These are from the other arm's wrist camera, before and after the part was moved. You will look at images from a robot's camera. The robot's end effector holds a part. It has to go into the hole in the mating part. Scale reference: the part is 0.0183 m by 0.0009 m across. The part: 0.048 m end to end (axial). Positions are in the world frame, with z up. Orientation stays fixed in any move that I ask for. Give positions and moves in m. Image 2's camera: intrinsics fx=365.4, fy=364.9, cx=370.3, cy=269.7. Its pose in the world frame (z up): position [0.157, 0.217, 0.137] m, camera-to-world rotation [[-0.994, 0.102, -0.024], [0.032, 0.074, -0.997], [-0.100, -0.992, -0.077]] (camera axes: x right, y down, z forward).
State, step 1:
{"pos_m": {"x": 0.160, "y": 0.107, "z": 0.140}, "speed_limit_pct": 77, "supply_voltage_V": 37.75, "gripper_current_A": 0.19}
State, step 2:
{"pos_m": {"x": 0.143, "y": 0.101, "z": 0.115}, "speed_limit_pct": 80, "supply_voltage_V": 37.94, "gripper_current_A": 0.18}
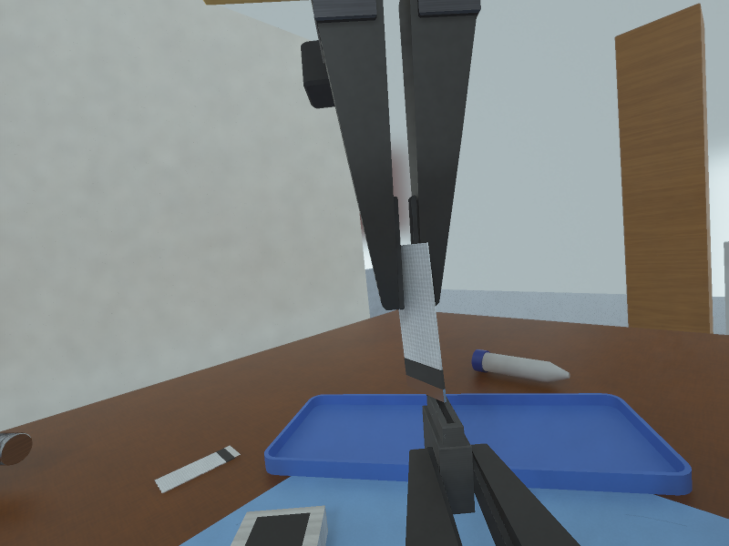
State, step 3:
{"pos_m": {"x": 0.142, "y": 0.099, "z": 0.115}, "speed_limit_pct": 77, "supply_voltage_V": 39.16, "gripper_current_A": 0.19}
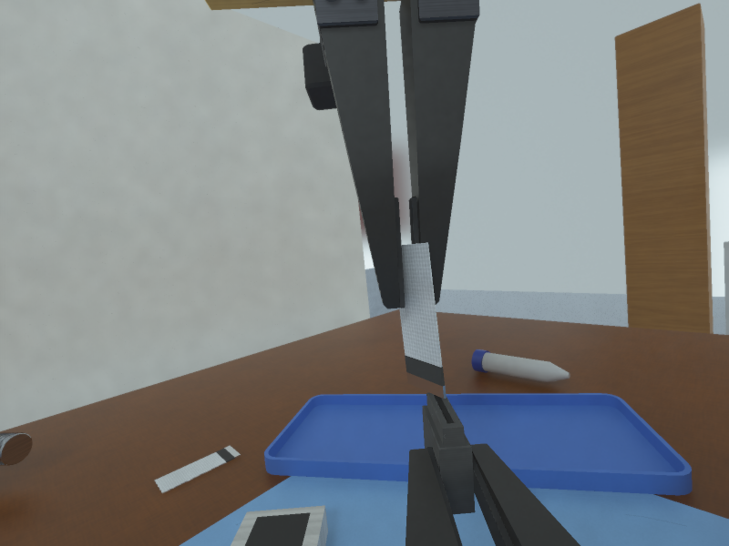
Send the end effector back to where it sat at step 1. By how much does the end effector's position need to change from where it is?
{"x": 0.018, "y": 0.008, "z": 0.025}
